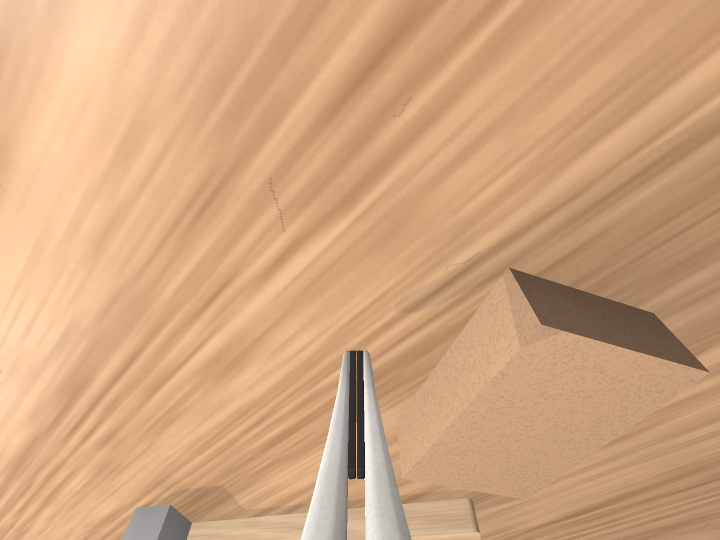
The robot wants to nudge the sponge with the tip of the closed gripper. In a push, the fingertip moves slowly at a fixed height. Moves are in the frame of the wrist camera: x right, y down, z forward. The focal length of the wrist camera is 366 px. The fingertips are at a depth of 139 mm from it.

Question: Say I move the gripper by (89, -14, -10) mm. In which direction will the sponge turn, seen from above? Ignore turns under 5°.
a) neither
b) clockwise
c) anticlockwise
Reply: b

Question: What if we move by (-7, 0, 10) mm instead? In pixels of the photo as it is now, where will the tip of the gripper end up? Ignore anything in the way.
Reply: (340, 349)

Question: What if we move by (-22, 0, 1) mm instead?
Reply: (298, 354)

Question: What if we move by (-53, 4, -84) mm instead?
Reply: (1, 510)

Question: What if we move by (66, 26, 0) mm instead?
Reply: (530, 422)

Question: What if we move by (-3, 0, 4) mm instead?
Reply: (348, 352)

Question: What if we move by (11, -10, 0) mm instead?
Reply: (385, 329)

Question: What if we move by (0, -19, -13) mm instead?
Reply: (356, 309)
